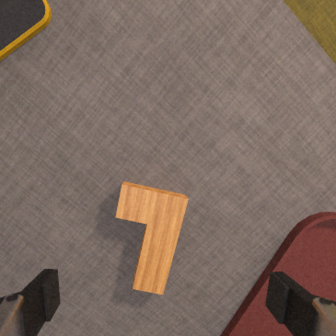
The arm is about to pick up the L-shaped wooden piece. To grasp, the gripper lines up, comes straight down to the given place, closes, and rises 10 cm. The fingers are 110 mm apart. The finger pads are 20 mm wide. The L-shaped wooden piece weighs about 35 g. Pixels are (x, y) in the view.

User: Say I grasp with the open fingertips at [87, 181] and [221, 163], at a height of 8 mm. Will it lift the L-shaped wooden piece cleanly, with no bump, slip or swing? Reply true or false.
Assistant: false
